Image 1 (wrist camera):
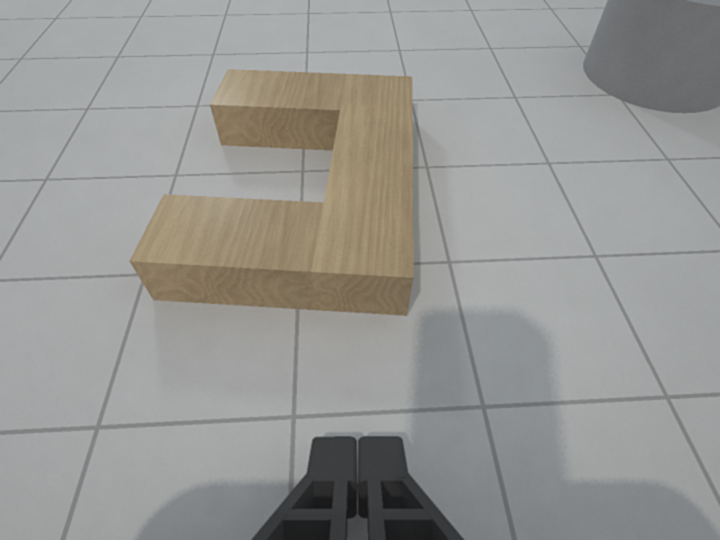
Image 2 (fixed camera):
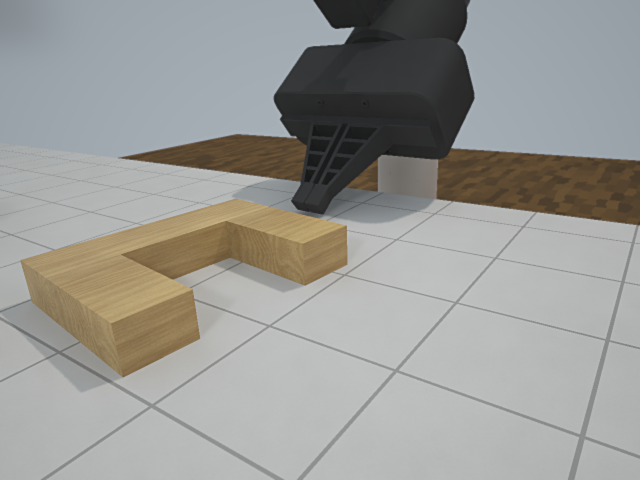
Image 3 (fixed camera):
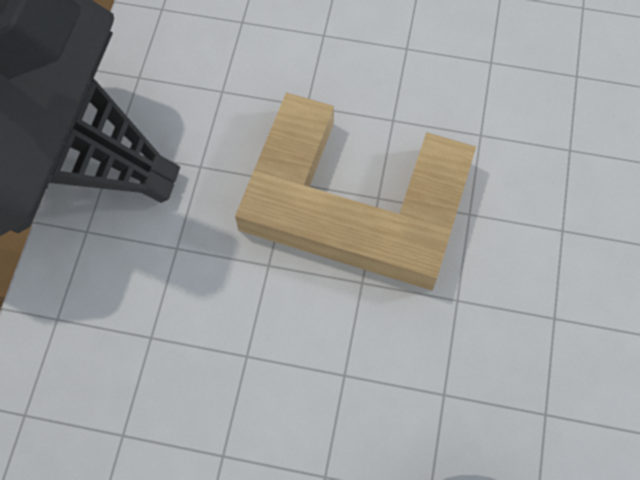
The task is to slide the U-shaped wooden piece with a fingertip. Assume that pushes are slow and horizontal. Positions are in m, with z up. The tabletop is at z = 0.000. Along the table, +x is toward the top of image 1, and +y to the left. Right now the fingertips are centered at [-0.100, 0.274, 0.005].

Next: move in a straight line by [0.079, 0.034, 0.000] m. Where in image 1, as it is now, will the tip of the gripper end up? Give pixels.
[260, 216]

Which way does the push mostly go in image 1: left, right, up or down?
up

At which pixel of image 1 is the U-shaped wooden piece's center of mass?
[319, 172]

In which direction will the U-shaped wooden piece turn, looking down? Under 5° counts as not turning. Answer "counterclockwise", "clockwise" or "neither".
clockwise
